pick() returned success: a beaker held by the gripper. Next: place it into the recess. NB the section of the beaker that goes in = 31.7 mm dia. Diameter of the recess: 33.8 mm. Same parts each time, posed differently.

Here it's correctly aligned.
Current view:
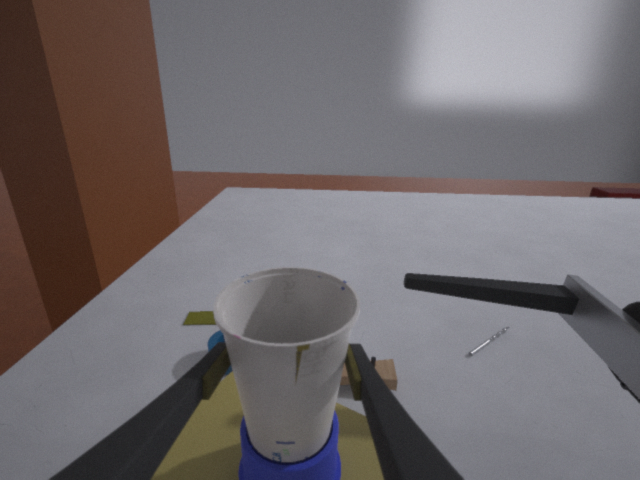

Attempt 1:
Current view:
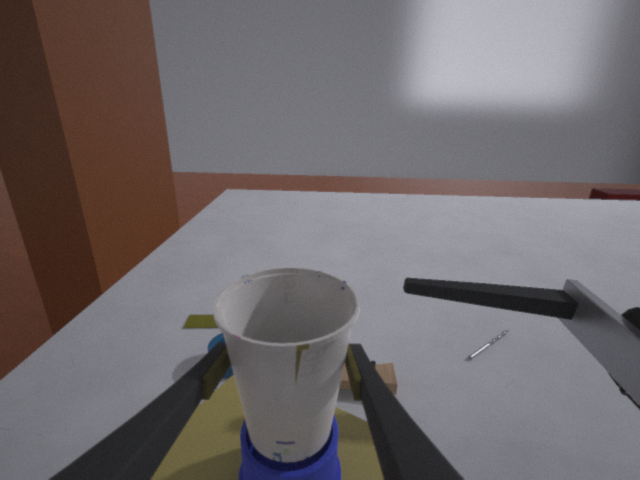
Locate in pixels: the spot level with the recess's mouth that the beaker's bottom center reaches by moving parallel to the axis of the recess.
(290, 427)
